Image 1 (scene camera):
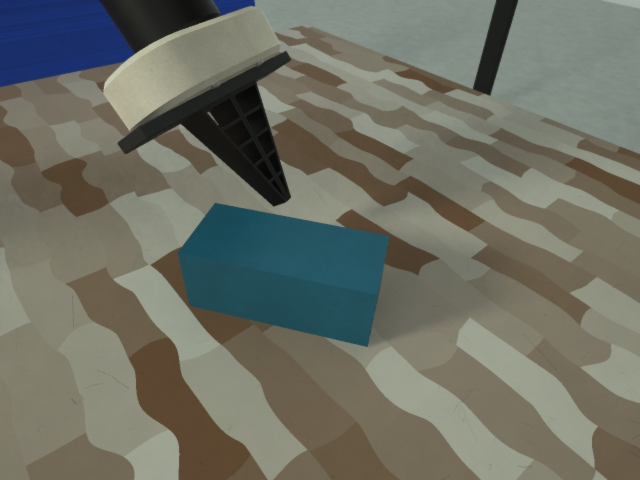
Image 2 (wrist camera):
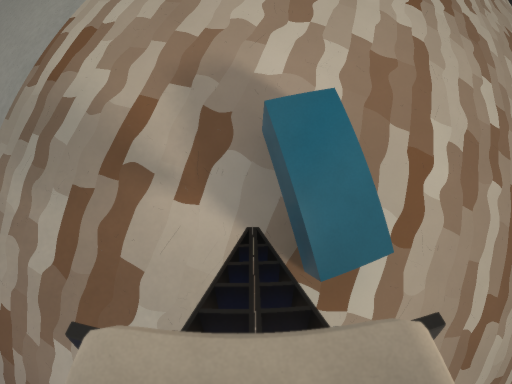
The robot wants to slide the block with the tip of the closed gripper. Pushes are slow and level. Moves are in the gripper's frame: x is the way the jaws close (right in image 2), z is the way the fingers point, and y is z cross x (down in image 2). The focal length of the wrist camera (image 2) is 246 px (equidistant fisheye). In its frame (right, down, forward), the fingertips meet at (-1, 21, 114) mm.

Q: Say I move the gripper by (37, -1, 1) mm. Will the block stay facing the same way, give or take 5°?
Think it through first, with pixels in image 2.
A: The push goes from (252, 235) to (329, 229).
In image 2, it goes mostly right.
The center of mass is at (322, 182). Projected to the push's height, it's at (326, 179).
The push's line passes below the center of mass.
Pushing right, below the center of mass, turns it counterclockwise.
Answer: No
